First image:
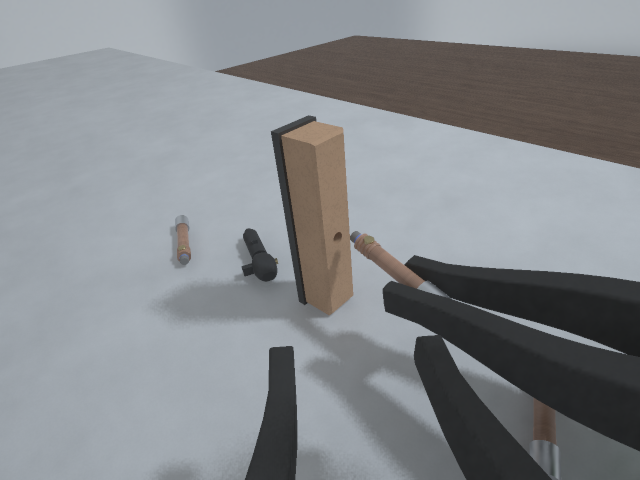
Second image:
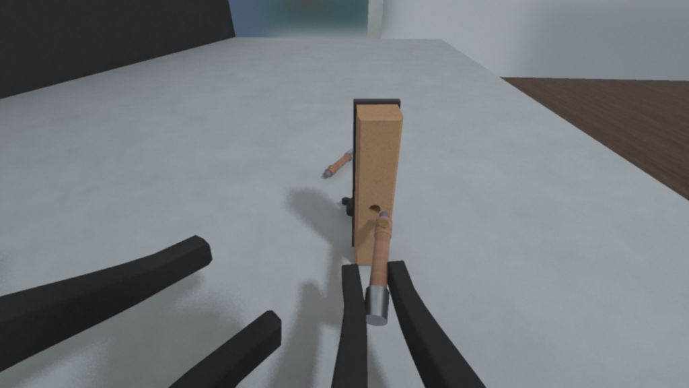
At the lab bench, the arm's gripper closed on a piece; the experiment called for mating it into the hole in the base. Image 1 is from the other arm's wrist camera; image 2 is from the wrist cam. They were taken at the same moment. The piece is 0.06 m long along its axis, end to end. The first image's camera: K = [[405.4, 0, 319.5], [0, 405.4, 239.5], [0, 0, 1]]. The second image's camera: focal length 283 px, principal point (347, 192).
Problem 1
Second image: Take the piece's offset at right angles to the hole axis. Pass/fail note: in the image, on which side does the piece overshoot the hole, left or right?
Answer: Right
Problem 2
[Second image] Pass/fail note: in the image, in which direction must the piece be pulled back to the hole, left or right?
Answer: Left
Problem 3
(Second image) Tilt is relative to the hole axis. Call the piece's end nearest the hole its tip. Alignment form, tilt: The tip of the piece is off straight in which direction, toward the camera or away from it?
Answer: The tip is off straight by 7.3° toward the camera.
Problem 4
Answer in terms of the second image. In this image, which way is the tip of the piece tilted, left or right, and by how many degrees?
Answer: Right, 11.3 degrees
